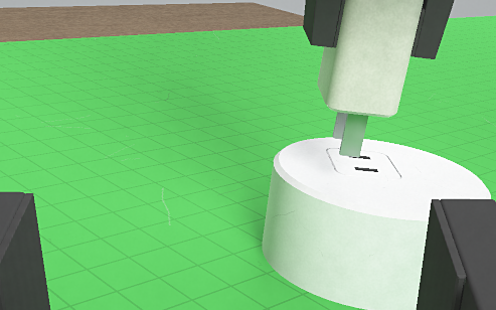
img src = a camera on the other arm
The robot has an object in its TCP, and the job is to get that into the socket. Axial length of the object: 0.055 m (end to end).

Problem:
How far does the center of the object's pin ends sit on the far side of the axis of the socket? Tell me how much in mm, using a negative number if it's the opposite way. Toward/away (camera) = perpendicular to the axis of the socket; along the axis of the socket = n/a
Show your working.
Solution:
Lower end at (345, 147), socket at (362, 163)
Gap along the axis ≈ 10.8 mm
Pushed straight in, it lands at (340, 178)
Its miss has a component of 19.1 px to the near side
Scale that way ≈ 0.97 px/mm
Offset = 19.1 / 0.97 = 19.7 mm
=> -19.7
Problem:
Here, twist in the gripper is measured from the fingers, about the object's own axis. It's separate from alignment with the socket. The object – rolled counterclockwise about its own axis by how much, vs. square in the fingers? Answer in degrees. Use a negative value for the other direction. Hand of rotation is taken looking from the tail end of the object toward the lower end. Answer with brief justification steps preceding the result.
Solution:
Across its lower end, its midline runs from (335, 146) to (355, 148)
Square in the fingers, that would run from (335, 146) to (355, 148)
So it's rolled about 0°
=> 0
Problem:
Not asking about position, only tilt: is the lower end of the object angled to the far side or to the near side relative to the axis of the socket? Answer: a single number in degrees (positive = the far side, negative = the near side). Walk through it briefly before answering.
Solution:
If it were straight, the object would be seen about 73° from end-on
It's seen about 67° from end-on
Its tail end leans 73 - 67 = 6° to the near side, so its lower end points to the far side
=> 6
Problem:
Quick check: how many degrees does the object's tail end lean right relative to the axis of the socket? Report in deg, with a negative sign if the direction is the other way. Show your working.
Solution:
Lower end at (345, 147)
30 mm back along its center line: (364, 58)
If it were straight, that would be at (360, 55)
The difference has a component of 4.1 px right
At about 3.31 px/mm, that's 4.1 / 3.31 = 1.2 mm
Its tail end leans asin(1.2 / 30) = 2° that way, so its lower end points left
=> 2
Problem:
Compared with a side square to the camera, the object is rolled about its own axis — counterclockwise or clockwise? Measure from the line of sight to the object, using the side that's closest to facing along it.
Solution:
Counterclockwise
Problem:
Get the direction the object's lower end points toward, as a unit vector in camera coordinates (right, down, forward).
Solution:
[-0.14, 0.90, 0.41]
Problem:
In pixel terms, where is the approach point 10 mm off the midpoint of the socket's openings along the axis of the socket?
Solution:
(367, 135)
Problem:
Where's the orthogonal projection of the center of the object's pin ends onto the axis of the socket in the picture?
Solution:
(367, 133)
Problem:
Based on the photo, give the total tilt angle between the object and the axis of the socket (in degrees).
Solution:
6 deg
